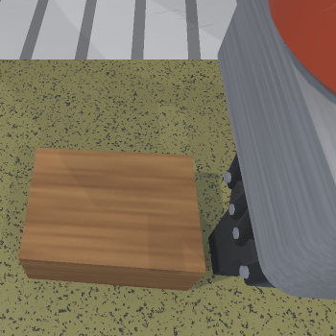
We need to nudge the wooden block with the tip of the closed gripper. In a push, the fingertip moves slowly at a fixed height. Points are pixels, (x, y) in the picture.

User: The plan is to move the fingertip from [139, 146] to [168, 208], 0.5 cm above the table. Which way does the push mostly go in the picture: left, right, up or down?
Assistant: down

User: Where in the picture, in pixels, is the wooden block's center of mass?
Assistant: [109, 217]

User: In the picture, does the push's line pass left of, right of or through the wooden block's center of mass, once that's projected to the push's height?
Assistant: Right of it

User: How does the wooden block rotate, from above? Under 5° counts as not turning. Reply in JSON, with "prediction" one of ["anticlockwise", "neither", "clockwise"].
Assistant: {"prediction": "clockwise"}
